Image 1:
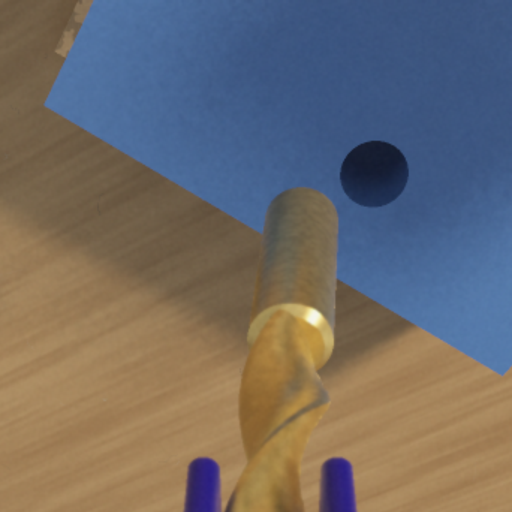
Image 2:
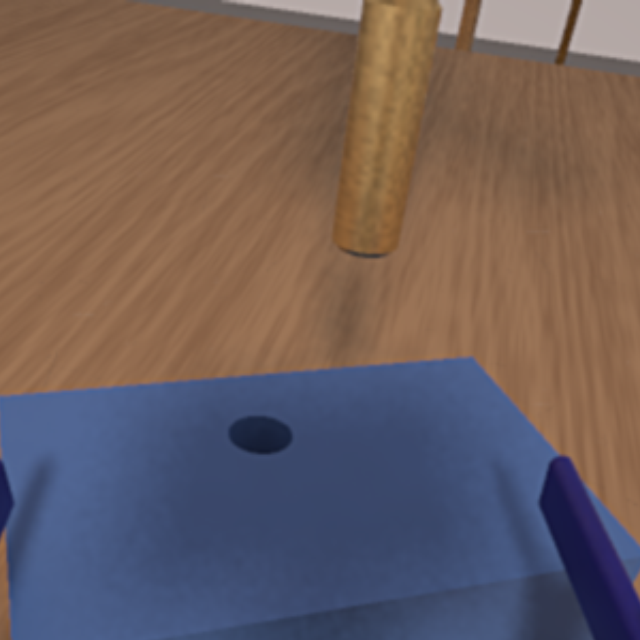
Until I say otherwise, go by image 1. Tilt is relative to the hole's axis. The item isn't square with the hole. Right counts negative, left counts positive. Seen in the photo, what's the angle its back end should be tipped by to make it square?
-3°

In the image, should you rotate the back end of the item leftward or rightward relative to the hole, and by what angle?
Rightward, 3°

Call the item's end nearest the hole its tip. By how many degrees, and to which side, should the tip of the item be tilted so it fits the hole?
3° to the left

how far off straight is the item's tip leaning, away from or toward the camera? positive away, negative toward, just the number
-2°

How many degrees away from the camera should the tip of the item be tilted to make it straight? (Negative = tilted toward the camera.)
2°

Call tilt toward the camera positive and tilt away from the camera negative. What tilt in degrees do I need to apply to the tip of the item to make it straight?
-2°

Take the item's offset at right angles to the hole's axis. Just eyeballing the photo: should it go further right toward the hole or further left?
It should go further right.

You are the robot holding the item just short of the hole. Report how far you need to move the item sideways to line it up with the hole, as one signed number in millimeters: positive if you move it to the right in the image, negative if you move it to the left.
+13.2 mm

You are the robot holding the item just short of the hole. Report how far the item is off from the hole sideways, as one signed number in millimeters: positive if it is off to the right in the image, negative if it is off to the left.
-13.2 mm

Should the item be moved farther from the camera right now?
Yes

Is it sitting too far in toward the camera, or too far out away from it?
Too far in toward the camera
